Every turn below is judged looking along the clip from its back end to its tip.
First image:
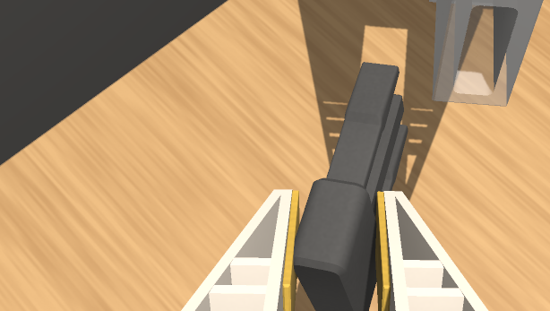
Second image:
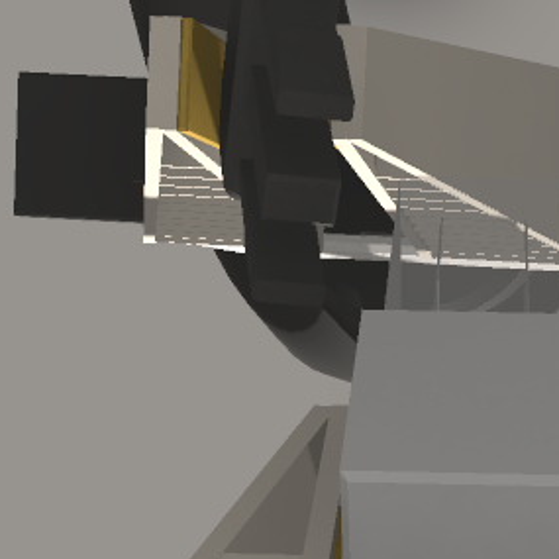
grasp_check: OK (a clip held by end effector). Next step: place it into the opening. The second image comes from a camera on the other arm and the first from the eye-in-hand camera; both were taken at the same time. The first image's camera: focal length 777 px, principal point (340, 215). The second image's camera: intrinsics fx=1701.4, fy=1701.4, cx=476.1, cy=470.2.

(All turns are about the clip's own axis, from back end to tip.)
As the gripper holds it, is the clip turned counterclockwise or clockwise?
counterclockwise
